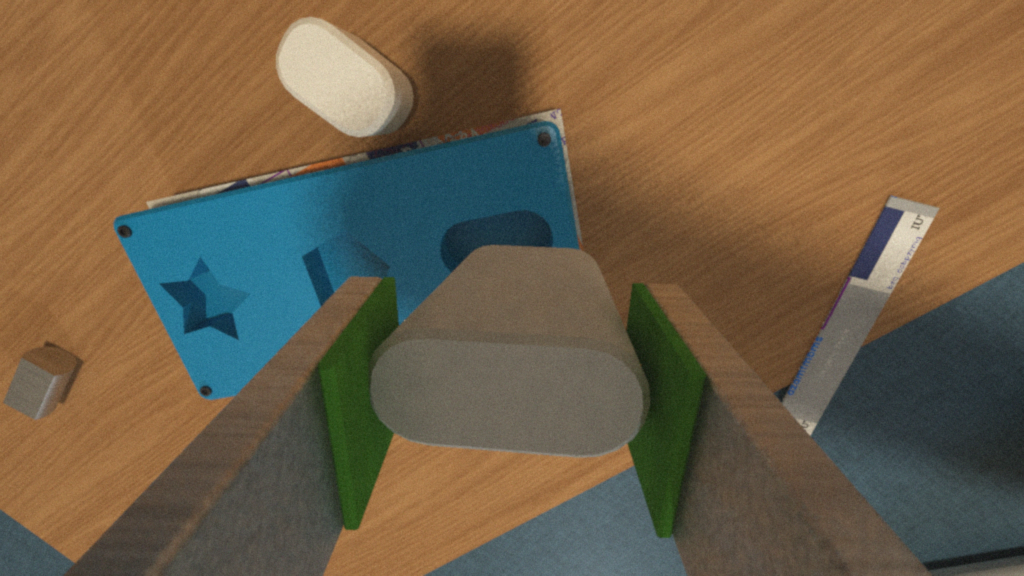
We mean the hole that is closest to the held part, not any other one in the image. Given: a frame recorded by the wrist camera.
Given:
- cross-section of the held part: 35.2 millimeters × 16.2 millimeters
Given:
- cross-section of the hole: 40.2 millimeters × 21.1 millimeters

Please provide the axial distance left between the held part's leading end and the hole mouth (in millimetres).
45 mm

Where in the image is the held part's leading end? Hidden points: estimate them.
[530, 277]

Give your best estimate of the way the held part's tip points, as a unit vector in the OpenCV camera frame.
[0.09, -0.26, 0.96]

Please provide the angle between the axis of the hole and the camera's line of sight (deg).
15 degrees

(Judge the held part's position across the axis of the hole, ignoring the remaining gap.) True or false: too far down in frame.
False

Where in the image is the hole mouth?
[495, 245]

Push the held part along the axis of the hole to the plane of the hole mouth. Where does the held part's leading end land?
[530, 235]

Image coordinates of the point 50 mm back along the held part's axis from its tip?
[512, 357]

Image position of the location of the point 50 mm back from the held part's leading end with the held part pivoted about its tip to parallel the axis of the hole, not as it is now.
[532, 385]

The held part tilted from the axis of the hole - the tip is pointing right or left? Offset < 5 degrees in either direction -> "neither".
neither

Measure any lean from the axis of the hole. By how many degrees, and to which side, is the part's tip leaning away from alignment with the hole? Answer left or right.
3 degrees, right

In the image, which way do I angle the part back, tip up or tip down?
Tip up

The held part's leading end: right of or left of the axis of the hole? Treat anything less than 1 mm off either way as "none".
right

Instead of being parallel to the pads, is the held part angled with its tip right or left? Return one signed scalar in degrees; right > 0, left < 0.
5

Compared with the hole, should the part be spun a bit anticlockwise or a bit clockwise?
anticlockwise

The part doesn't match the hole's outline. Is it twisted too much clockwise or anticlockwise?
clockwise
